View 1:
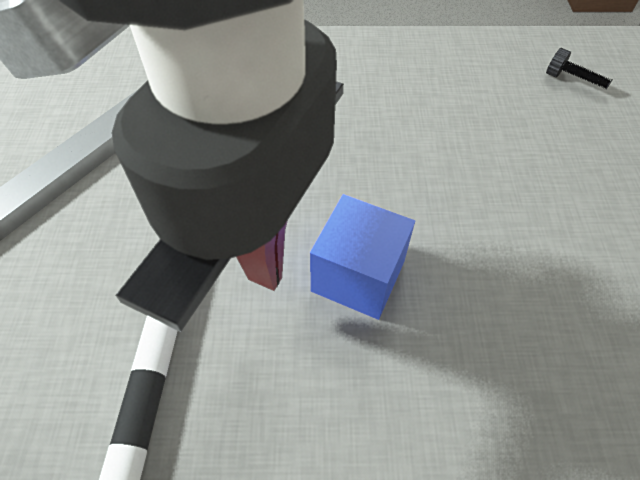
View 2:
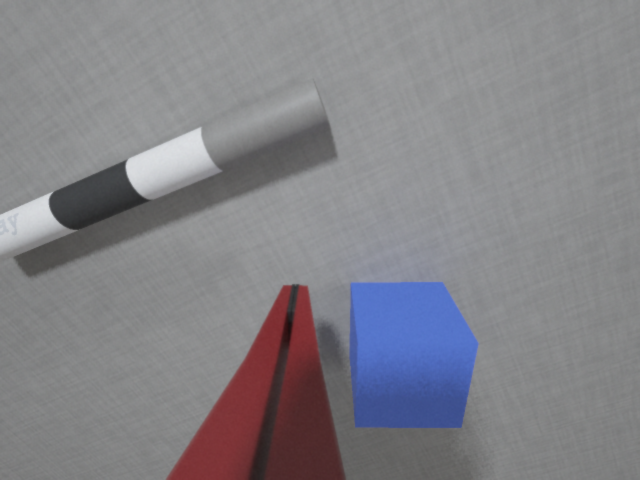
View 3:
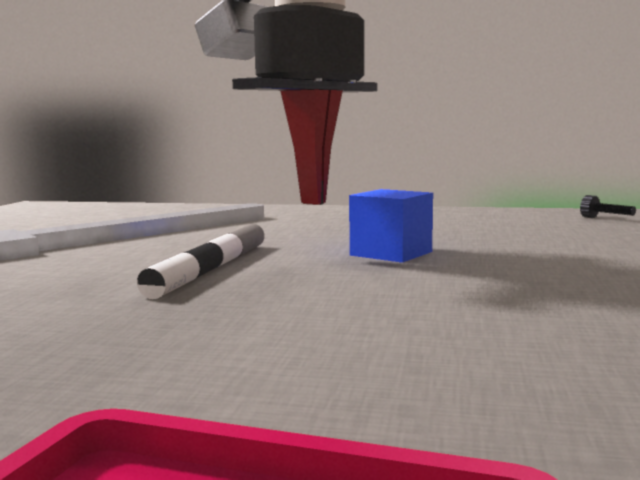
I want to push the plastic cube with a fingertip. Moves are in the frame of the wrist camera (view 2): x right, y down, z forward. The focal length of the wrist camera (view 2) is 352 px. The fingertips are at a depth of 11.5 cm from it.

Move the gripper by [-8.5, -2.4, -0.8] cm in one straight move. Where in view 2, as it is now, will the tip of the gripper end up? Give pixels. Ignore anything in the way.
[12, 227]

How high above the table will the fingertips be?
3.5 cm

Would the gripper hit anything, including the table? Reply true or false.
false
